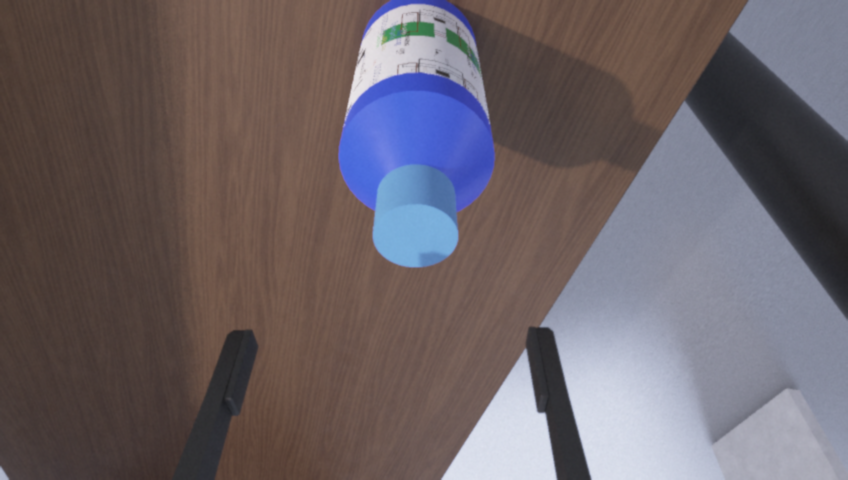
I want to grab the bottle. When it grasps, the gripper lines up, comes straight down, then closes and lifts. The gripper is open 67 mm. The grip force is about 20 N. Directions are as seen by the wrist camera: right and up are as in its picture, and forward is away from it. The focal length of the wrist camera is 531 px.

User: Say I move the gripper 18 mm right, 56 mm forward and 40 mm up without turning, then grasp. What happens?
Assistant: It's held firmly, and lifts cleanly.

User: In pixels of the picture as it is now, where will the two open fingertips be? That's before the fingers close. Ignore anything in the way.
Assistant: (357, 194) and (547, 191)

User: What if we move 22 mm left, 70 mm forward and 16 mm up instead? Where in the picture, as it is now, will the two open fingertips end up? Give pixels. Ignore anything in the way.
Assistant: (256, 260) and (432, 258)
